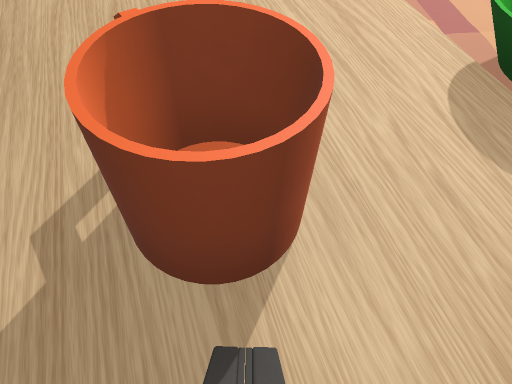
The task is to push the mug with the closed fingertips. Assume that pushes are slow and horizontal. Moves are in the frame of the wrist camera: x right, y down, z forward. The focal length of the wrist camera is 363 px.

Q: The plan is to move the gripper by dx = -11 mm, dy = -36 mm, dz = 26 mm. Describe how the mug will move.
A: It slides along with almost no turn.
